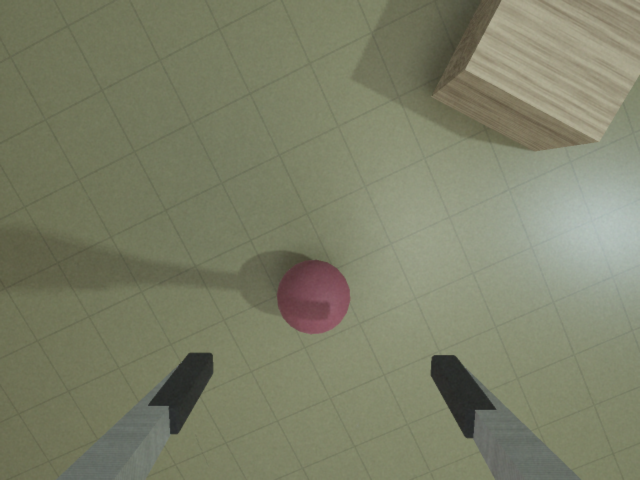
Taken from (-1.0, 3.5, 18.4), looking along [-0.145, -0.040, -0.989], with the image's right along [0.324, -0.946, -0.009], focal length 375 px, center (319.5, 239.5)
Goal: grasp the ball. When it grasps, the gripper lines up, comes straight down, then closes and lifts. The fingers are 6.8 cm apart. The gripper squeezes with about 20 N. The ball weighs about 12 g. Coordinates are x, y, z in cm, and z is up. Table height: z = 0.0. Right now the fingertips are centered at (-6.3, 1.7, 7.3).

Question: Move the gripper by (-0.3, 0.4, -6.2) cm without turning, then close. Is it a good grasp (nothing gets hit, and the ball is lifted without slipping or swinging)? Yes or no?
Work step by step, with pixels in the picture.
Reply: Open fingertips: (242, 304) and (384, 306)
Their height above the table: 1.1 cm
Way in: clear.
The fingers overlap it by 2.2 cm from their tips.
Width at the pads: 3.2 cm
Once gripped, the pads press on it about 10° from head-on.
Weight: about 12 g
Center of mass: (313, 296), 0.6 cm horizontally from the middle of where it's gripped
The pads can hold that.
Answer: Yes

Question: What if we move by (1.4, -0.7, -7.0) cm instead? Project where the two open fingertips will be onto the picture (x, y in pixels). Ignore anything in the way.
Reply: (275, 275) and (413, 276)

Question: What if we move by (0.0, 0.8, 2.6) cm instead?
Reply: (153, 403) and (430, 406)

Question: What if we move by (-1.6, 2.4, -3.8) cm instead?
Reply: (174, 336) and (337, 338)

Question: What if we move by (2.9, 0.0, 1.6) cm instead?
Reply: (228, 292) and (489, 295)
